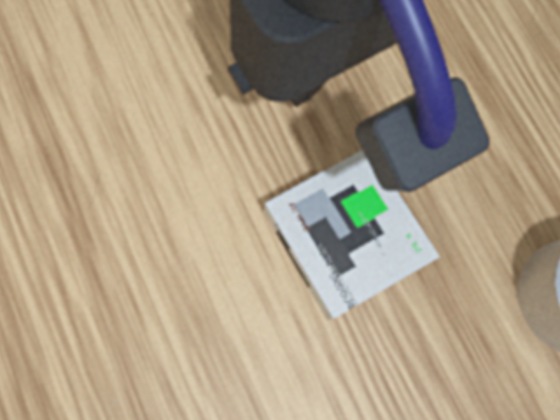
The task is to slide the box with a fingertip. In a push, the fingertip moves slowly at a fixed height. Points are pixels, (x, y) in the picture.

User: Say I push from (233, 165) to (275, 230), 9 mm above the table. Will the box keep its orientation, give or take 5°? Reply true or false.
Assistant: false

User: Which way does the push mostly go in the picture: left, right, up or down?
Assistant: down
